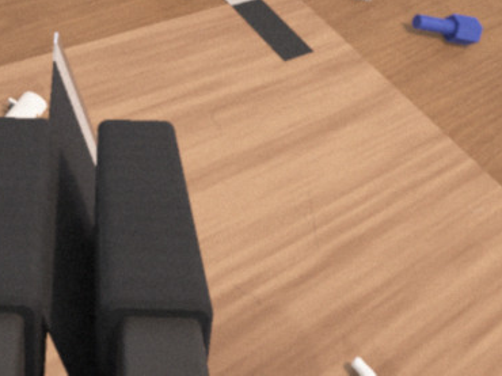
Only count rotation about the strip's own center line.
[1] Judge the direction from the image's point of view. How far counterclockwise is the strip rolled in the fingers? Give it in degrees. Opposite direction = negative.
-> +19
